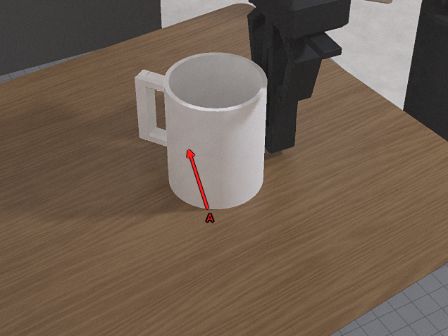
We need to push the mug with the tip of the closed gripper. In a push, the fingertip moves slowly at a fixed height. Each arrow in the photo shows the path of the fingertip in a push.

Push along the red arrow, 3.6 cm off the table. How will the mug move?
It slides, and turns clockwise by about 30° (seen from above).
